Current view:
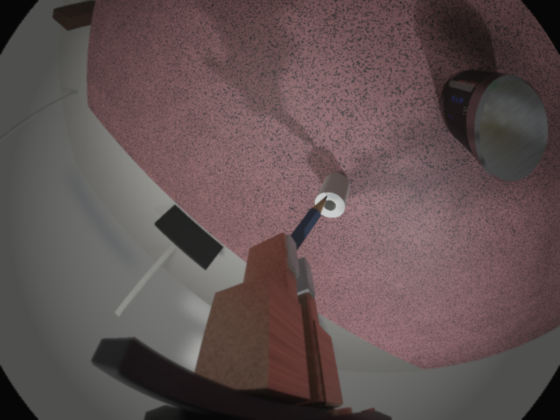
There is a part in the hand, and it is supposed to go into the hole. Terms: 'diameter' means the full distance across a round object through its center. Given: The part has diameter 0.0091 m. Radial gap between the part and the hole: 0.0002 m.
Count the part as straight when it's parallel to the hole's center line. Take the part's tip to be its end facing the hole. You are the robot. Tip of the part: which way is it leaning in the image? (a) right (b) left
a
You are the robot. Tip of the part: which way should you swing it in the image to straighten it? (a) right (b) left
b
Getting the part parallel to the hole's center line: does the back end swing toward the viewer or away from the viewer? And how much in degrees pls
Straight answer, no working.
8° toward
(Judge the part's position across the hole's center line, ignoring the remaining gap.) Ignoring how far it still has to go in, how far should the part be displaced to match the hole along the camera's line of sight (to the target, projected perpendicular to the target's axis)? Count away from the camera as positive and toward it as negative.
+8 mm
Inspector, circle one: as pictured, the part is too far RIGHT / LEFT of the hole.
Left
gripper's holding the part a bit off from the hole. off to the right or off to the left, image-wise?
to the left
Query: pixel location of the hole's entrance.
(329, 205)
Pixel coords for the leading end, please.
(326, 195)
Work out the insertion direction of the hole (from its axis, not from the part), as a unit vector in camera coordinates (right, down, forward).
[0.40, -0.60, 0.69]
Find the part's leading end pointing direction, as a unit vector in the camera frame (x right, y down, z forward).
[0.56, -0.63, 0.54]
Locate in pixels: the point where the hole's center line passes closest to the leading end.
(329, 206)
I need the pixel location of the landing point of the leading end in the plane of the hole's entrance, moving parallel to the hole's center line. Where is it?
(327, 194)
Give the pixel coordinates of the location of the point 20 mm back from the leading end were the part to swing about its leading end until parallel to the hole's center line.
(319, 213)
